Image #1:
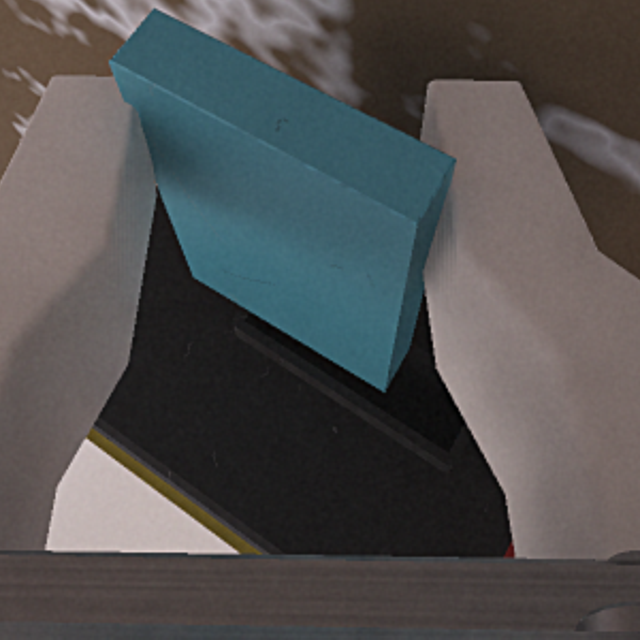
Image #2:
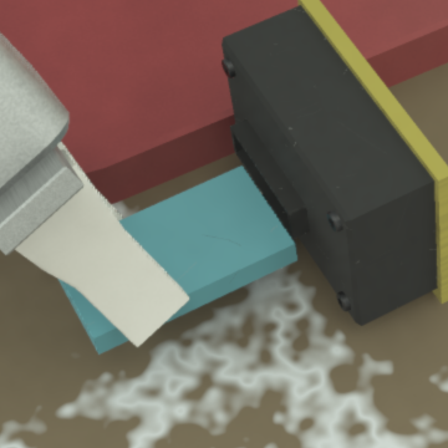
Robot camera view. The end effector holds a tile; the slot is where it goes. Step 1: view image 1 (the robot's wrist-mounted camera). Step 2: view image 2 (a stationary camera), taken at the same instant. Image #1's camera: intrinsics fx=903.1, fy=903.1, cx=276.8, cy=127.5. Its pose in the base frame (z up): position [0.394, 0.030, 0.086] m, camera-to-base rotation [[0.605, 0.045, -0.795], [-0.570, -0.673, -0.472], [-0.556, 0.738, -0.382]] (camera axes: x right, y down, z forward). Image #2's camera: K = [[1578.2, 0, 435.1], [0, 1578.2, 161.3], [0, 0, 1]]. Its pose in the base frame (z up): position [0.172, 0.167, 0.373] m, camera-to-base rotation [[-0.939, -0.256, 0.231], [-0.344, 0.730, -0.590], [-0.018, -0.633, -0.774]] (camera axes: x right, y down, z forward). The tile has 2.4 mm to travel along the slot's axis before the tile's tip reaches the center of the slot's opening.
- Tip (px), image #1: [298, 312]
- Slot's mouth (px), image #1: [358, 357]
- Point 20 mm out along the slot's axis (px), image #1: [362, 309]
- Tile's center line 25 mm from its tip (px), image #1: [290, 240]
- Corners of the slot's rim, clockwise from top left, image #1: [277, 272], [479, 396], [448, 452], [244, 320]
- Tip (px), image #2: [269, 211]
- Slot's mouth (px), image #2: [261, 182]
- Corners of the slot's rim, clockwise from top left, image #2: [232, 131], [287, 213], [290, 233], [236, 152]
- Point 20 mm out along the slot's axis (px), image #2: [190, 214]
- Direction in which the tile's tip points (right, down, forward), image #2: [0.86, -0.40, 0.31]
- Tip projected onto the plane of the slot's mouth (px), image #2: [278, 208]
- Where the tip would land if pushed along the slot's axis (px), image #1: [299, 317]
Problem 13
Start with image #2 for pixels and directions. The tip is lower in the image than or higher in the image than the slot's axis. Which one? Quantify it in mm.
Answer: Lower, 8 mm
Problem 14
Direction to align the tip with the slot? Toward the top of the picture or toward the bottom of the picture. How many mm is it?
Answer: Up, 8 mm
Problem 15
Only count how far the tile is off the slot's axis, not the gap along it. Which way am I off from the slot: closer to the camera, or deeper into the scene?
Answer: Closer to the camera.
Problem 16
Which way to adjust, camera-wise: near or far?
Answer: Far.
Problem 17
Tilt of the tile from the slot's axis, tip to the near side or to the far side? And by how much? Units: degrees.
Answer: 0°
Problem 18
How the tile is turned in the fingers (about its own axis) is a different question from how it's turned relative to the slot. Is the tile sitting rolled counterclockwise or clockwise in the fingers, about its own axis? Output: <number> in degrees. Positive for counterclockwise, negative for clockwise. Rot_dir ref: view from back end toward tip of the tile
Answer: -31
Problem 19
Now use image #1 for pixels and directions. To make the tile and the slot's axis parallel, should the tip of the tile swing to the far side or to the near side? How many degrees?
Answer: 0°
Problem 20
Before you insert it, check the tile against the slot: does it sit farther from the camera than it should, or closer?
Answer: Farther
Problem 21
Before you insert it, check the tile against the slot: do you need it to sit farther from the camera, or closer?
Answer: Closer
